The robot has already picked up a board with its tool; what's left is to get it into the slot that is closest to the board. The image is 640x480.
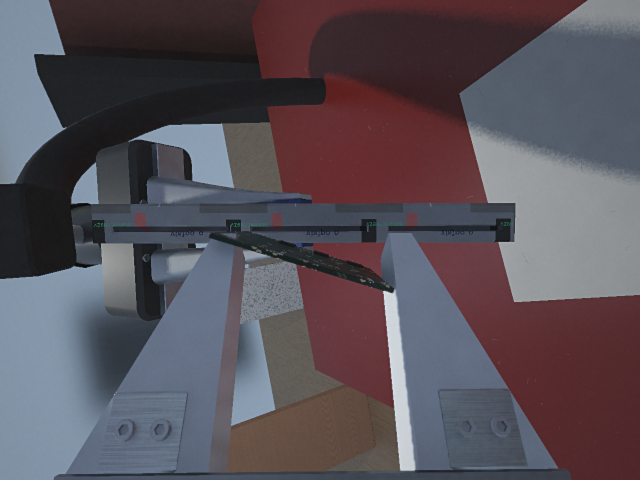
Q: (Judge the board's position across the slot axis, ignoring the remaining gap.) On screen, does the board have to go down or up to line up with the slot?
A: Up
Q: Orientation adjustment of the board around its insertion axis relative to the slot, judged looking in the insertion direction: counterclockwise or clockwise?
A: counterclockwise
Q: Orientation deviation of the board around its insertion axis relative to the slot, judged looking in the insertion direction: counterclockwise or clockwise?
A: clockwise
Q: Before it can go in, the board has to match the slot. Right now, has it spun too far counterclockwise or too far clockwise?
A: clockwise
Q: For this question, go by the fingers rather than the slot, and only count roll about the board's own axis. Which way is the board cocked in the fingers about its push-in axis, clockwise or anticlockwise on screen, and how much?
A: clockwise, 17°
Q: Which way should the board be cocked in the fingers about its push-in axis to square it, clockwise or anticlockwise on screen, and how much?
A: anticlockwise, 17°
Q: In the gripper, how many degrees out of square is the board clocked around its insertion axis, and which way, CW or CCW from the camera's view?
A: 17° CW
